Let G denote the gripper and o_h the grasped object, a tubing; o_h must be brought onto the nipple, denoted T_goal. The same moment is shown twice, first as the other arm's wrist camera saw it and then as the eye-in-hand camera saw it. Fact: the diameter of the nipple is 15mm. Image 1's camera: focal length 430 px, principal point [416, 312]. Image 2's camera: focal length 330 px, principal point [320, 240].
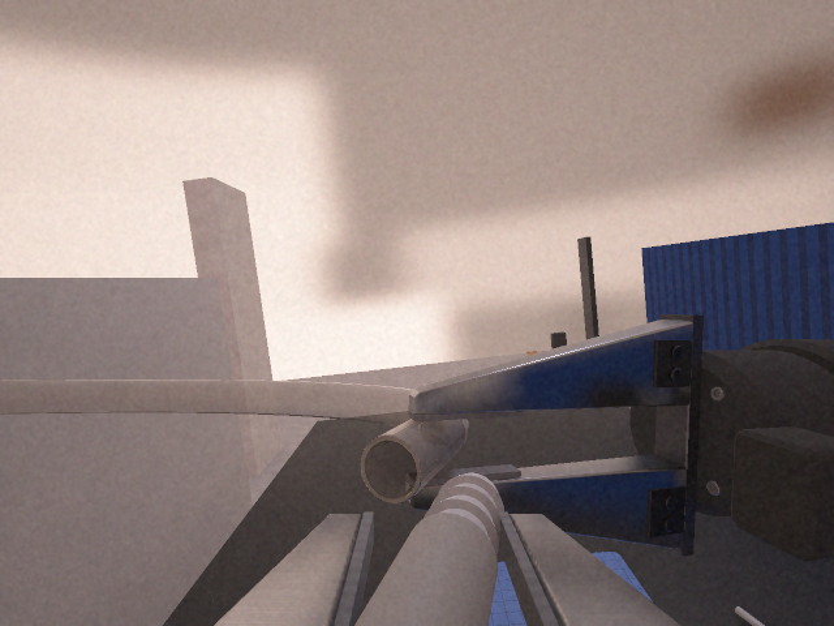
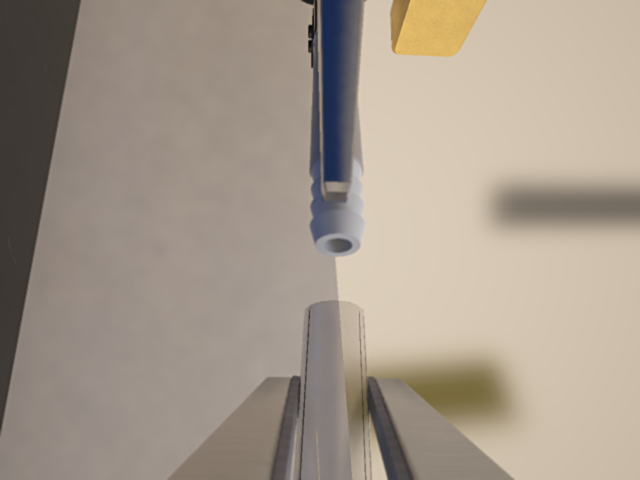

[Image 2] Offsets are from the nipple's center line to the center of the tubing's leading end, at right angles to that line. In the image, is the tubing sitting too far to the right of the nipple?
No

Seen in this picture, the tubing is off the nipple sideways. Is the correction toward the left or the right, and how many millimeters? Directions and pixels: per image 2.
Toward the right, 1.3 mm

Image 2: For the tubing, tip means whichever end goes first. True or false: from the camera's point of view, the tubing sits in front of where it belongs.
False

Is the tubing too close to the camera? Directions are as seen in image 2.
No.

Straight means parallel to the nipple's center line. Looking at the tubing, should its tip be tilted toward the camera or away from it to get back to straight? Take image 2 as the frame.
toward

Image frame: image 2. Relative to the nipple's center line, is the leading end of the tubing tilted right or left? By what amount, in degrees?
Right, 1°
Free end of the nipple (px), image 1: [473, 498]
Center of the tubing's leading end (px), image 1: [390, 469]
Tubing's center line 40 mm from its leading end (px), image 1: [437, 434]
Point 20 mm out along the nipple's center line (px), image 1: [485, 468]
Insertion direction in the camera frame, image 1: [-0.28, 0.00, -0.96]
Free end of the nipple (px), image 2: [337, 245]
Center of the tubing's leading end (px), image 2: [334, 313]
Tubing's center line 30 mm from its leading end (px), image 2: [333, 425]
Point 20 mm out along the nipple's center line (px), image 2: [339, 322]
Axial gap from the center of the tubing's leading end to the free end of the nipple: 9.5 mm
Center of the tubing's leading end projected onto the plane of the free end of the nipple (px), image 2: [333, 284]
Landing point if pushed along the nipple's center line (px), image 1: [376, 483]
